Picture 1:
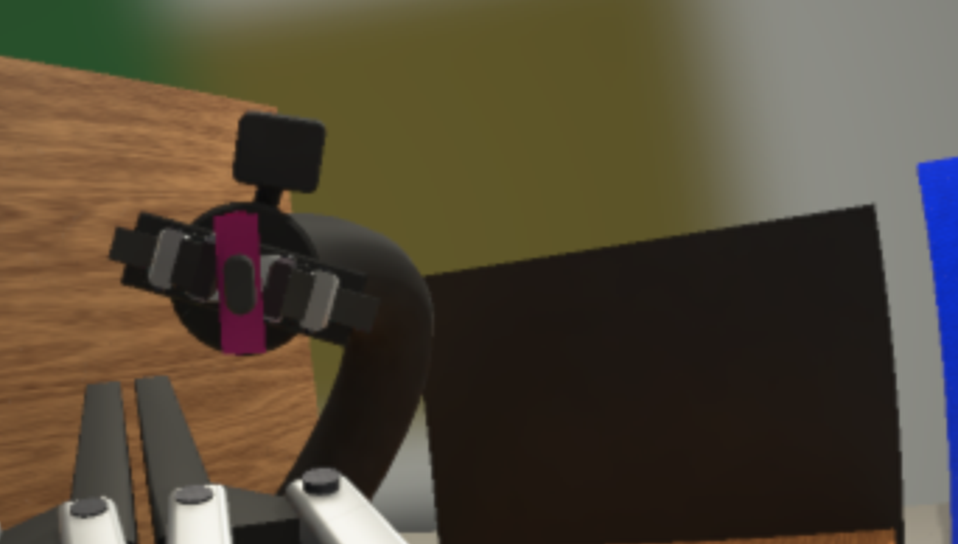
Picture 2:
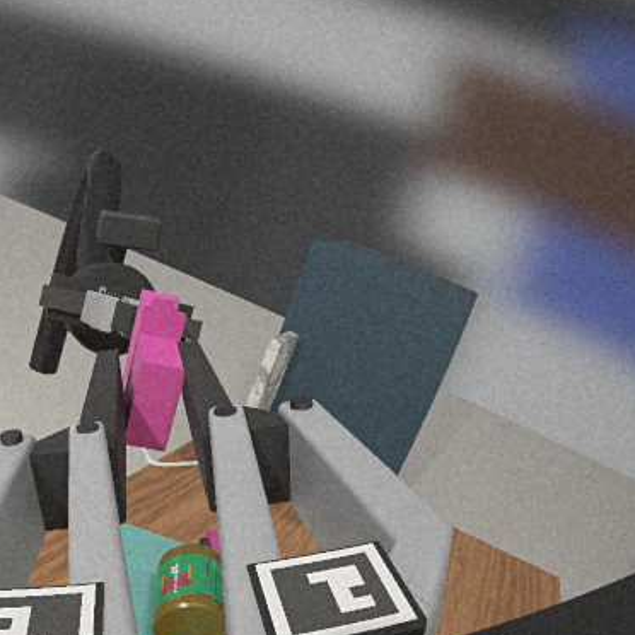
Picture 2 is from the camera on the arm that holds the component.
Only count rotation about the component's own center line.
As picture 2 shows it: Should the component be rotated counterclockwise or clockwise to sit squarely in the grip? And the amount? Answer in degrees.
19° counterclockwise
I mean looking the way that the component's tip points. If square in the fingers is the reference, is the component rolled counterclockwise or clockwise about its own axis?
clockwise
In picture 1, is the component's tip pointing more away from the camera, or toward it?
toward
